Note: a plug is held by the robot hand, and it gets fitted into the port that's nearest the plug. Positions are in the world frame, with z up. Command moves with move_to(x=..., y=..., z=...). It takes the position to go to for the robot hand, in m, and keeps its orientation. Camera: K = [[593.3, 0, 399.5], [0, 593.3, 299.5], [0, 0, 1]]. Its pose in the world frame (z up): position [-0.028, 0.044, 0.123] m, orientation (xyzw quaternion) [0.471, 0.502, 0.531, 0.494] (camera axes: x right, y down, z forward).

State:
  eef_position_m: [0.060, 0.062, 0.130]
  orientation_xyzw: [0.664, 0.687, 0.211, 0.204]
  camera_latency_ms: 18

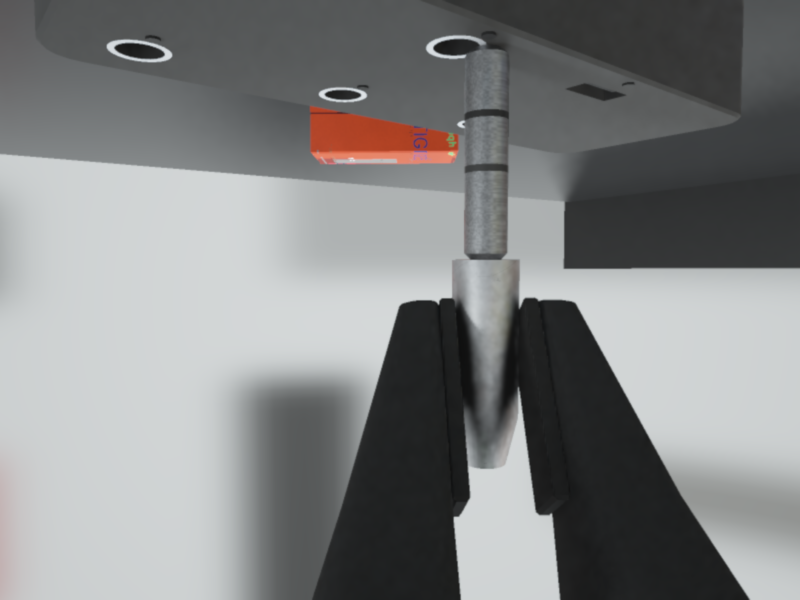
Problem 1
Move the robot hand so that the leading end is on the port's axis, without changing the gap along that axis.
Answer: move_to(x=0.060, y=0.058, z=0.130)
